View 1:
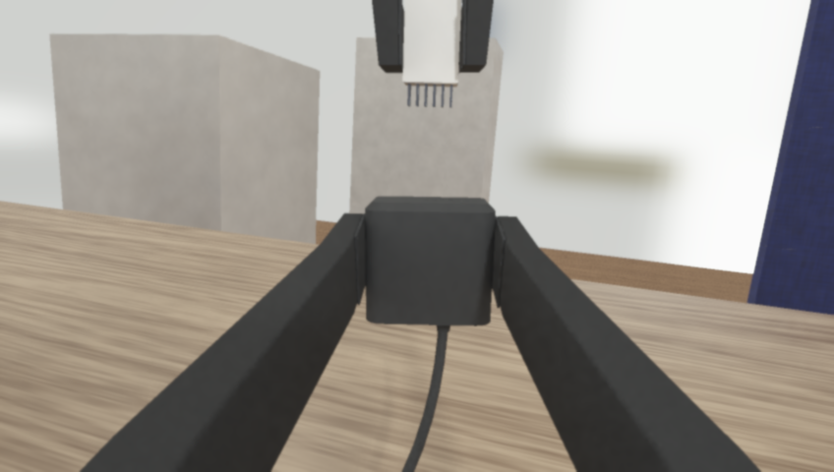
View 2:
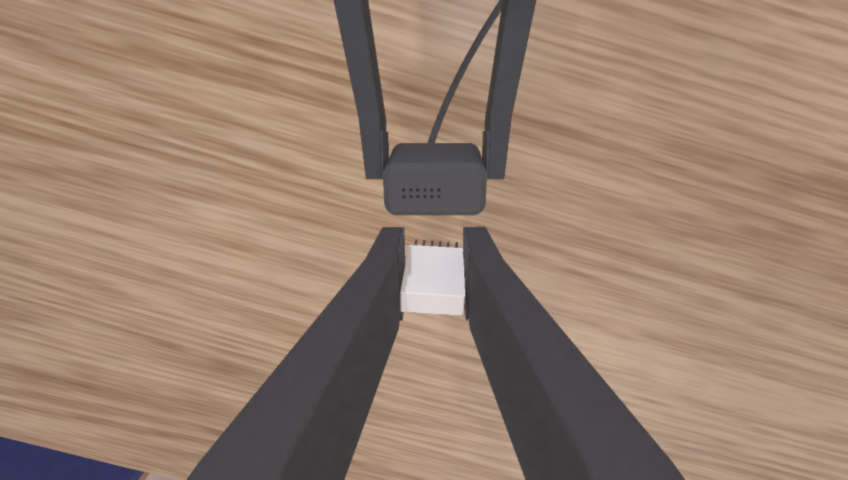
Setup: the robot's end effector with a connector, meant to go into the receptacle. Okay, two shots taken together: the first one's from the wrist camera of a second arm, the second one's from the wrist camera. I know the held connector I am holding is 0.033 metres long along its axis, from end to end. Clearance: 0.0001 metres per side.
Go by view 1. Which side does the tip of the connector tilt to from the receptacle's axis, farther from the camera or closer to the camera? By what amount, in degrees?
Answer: 3° closer
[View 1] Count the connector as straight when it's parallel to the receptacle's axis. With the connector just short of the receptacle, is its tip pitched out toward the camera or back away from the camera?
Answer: Out toward the camera
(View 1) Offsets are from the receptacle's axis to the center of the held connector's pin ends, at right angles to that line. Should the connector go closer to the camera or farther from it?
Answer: Closer
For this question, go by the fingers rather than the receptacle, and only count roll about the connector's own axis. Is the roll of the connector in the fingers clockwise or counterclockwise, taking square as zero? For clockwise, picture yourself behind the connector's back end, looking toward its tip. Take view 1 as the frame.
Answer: clockwise
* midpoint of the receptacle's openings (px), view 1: [446, 199]
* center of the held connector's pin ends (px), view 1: [429, 106]
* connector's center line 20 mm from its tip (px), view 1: [432, 37]
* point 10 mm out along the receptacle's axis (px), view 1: [447, 165]
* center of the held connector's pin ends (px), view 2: [436, 245]
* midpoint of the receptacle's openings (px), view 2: [421, 193]
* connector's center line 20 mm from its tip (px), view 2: [433, 278]
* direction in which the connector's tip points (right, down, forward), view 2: [0.04, -0.45, 0.89]
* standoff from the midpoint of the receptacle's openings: 27.4 mm
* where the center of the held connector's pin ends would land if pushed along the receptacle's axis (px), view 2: [436, 215]
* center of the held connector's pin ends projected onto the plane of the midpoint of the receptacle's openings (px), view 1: [428, 196]
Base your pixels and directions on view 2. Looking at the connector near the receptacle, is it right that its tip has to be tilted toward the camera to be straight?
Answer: No
